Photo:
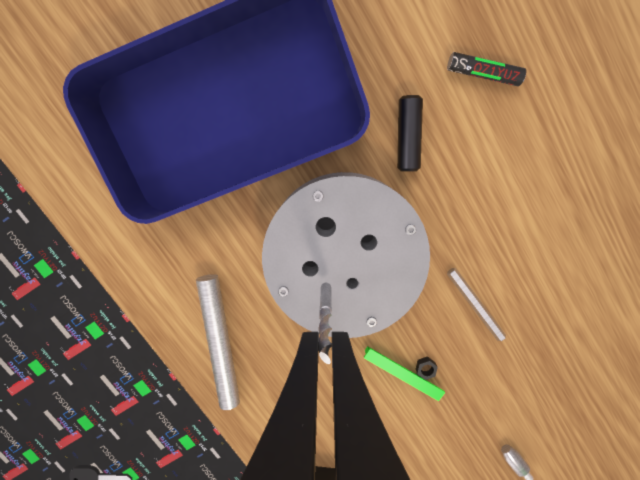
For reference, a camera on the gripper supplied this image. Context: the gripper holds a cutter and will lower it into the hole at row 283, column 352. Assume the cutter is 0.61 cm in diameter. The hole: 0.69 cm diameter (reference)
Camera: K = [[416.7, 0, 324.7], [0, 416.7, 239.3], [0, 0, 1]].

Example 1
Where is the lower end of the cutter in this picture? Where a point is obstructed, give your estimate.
(326, 287)
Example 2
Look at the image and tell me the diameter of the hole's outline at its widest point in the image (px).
12
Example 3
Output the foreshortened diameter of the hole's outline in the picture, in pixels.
11
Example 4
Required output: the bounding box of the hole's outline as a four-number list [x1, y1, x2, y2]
[346, 278, 358, 289]
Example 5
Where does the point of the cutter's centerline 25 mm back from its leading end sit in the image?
(325, 303)
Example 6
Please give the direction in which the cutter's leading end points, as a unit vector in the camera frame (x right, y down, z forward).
[0.01, -0.22, 0.97]
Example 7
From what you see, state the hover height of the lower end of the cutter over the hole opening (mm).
9.3
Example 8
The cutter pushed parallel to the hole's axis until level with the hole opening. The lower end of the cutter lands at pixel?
(326, 282)
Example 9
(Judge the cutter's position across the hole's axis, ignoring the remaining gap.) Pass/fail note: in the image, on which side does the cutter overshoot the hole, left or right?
Left
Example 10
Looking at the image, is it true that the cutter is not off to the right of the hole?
Yes
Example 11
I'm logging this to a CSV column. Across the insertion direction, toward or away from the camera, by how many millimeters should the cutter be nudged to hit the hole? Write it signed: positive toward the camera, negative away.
-2.3
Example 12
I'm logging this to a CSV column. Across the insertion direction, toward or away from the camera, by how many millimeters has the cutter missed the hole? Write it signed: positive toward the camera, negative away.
2.3
